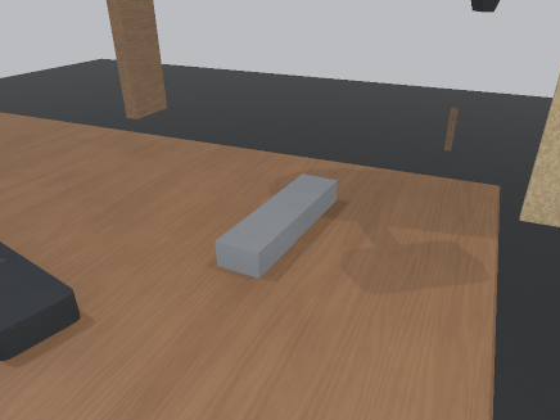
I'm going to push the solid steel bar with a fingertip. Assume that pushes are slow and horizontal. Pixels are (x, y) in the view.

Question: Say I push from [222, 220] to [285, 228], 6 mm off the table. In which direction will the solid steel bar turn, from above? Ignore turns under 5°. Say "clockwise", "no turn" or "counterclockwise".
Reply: counterclockwise
